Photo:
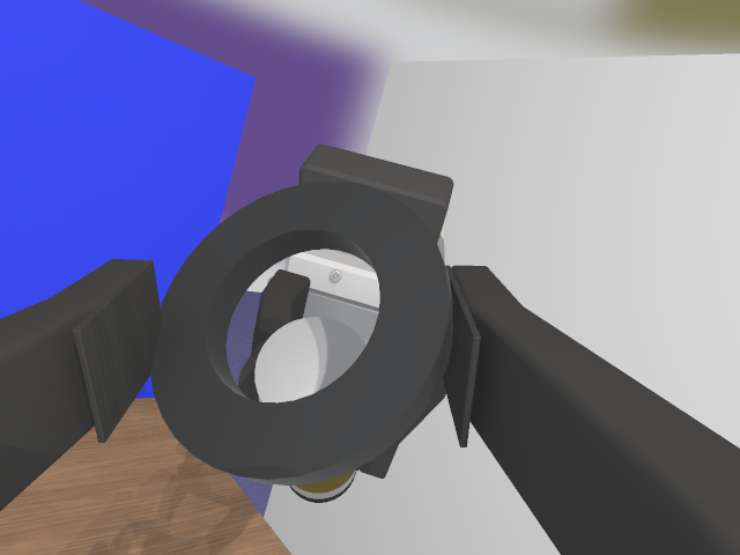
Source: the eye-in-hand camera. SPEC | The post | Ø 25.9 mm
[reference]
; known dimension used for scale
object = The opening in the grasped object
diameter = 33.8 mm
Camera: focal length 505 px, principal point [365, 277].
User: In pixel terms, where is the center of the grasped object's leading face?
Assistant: [305, 324]
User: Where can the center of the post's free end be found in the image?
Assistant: [314, 370]
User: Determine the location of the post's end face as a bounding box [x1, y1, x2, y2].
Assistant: [254, 317, 373, 429]
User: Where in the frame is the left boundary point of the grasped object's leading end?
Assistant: [174, 359]
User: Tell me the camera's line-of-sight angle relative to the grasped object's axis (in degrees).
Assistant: 34°
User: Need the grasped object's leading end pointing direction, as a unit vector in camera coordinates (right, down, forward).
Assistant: [0.30, 0.47, 0.83]
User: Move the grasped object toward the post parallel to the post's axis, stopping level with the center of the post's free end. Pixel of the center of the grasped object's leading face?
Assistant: [308, 359]
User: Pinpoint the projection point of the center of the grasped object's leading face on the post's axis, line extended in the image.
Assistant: [312, 336]
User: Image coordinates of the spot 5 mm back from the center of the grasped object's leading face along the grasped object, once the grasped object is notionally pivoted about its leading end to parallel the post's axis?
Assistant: [304, 313]
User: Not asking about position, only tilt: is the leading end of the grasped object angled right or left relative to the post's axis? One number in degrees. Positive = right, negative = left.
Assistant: +21
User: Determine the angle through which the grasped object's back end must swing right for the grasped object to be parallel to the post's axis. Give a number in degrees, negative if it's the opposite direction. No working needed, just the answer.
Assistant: +21
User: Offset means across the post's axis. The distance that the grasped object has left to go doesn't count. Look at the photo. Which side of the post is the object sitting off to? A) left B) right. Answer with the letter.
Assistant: A
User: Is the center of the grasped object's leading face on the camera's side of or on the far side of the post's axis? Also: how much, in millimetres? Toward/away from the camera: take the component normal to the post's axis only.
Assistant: far side, 2.6 mm
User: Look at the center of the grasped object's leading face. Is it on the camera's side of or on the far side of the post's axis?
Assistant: far side
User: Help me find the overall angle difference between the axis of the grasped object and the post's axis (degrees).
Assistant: 21°
